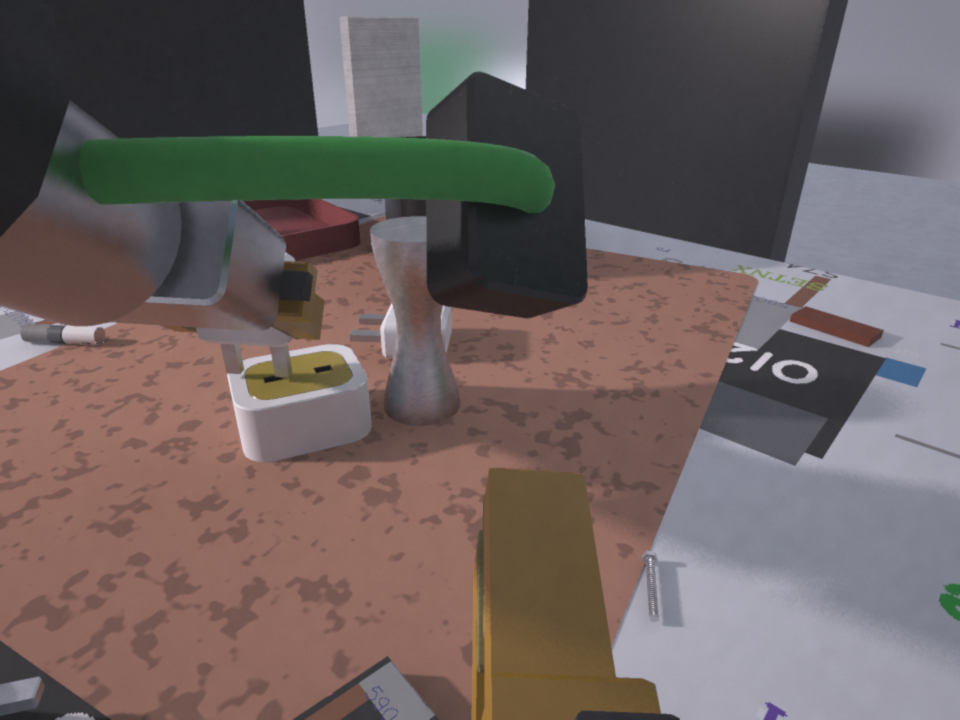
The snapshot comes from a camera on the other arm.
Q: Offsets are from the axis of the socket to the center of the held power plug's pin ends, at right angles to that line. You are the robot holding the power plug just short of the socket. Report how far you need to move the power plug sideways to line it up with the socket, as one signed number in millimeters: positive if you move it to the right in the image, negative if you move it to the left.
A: +16.1 mm

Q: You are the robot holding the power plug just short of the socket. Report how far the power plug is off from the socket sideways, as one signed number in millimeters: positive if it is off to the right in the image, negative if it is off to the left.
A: -16.1 mm

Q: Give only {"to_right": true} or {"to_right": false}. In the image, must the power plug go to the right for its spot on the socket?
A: {"to_right": true}

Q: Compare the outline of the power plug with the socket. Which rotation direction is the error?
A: Clockwise

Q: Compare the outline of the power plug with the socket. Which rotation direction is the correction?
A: Counterclockwise

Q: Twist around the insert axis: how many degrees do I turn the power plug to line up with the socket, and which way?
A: 31°, counterclockwise
